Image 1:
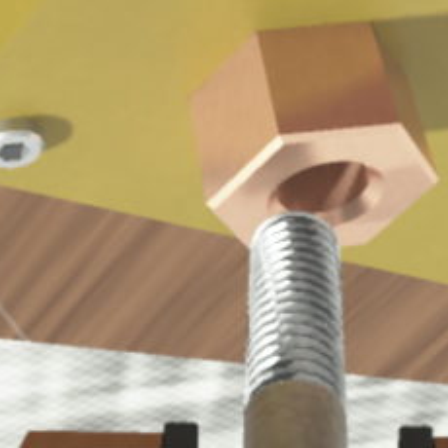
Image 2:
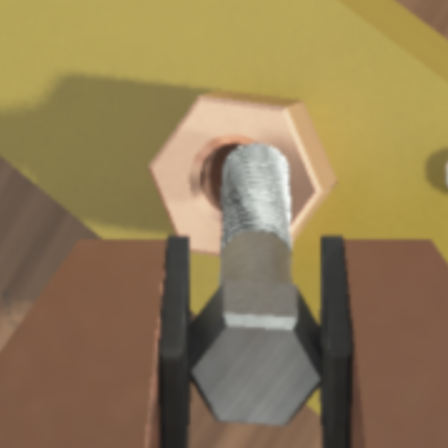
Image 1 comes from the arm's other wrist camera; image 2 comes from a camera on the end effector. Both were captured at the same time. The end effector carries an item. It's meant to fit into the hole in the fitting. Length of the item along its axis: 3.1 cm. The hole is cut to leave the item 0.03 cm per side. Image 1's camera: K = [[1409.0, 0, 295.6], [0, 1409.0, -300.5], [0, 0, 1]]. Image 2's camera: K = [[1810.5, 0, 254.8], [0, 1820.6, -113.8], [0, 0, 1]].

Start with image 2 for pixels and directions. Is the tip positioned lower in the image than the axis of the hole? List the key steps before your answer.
Tip at (255, 170), hole at (233, 179)
Gap along the axis ≈ 2.5 mm
Pushed straight in, it lands at (261, 167)
Its miss has a component of 12.7 px up in the image
Scale that way ≈ 11.18 px/mm
Offset = 12.7 / 11.18 = 1.1 mm
Final answer: no
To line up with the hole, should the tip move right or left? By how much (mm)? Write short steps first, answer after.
Tip at (255, 170), hole at (233, 179)
Gap along the axis ≈ 2.5 mm
Pushed straight in, it lands at (261, 167)
Its miss has a component of 28.2 px right
Scale that way ≈ 10.8 px/mm
Offset = 28.2 / 10.8 = 2.6 mm
Final answer: 2.6 mm left
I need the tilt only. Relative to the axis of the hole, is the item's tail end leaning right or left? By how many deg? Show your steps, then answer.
Tip at (255, 170)
30 mm back along its center line: (255, 370)
If it were straight, that would be at (171, 214)
The difference has a component of 75.4 px right
At about 13.32 px/mm, that's 75.4 / 13.32 = 5.7 mm
Its tail end leans asin(5.7 / 30) = 11° that way, so its tip points left
Final answer: 11 degrees right
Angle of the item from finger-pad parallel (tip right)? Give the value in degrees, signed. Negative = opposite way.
0
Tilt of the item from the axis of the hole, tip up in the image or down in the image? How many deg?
23 degrees up
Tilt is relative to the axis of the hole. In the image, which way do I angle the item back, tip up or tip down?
Tip down
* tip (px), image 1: (295, 245)
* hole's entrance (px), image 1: (326, 196)
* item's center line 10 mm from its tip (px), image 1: (295, 356)
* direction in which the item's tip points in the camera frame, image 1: [0.00, -0.29, 0.96]
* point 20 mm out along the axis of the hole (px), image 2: (179, 207)
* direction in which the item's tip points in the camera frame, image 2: [0.00, -0.34, 0.94]
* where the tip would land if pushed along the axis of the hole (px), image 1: (288, 212)
